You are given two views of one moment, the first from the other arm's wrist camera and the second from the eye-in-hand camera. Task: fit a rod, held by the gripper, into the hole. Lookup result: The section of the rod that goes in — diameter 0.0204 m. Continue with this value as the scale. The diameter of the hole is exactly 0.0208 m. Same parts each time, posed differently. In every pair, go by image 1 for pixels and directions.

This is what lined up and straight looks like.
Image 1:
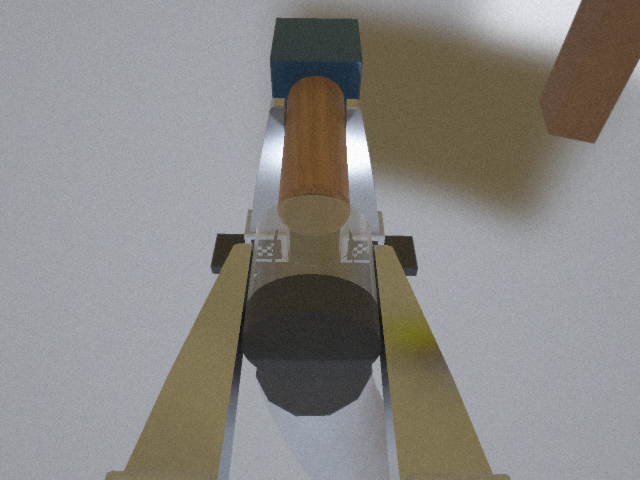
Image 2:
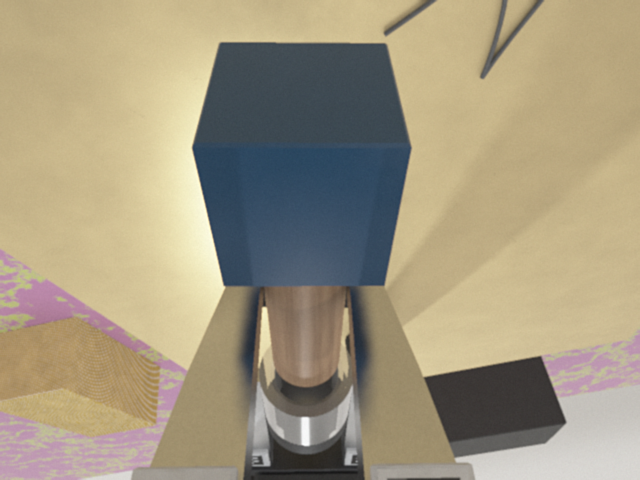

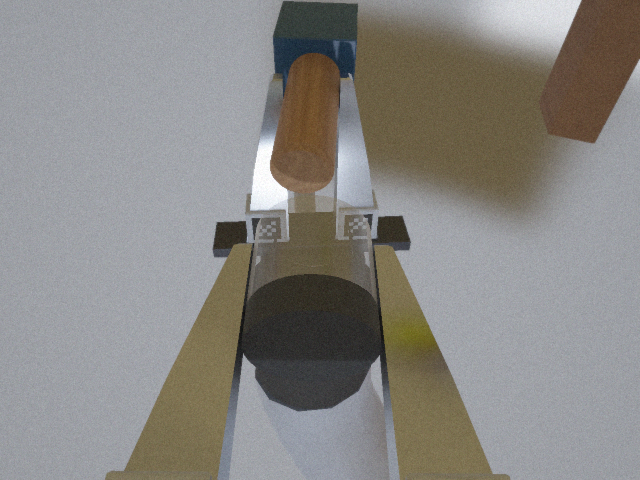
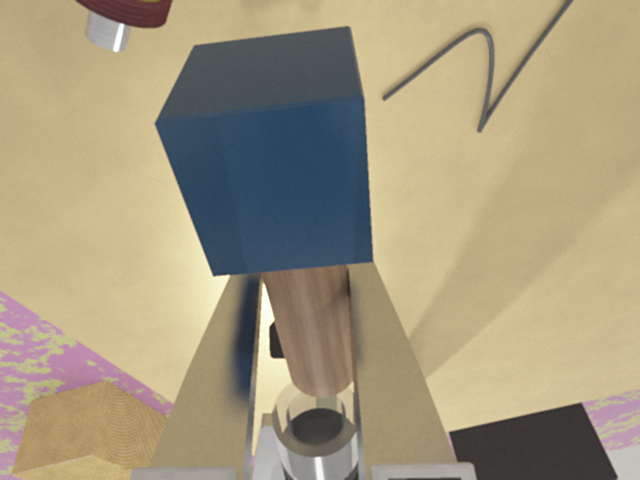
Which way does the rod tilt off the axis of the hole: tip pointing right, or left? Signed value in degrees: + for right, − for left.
-3
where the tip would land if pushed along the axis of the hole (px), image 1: (297, 242)

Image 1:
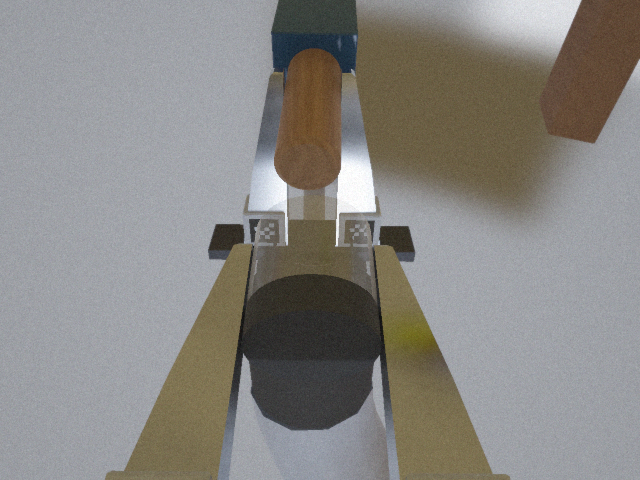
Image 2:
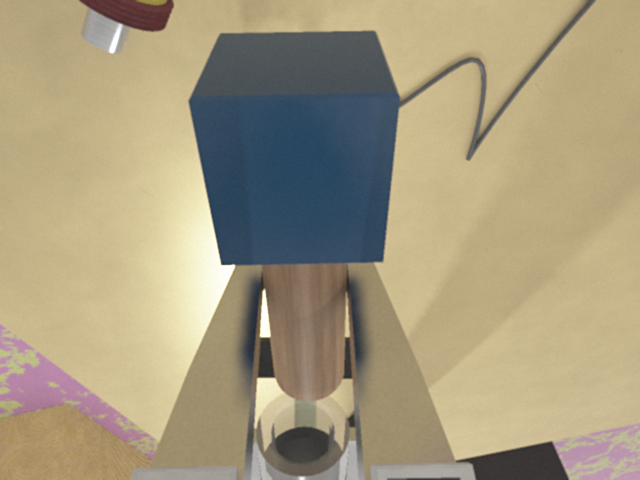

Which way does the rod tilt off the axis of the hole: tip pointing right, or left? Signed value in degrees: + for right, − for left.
-1

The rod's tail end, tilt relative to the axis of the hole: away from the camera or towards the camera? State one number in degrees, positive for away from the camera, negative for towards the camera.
2
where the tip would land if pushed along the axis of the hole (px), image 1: (305, 229)
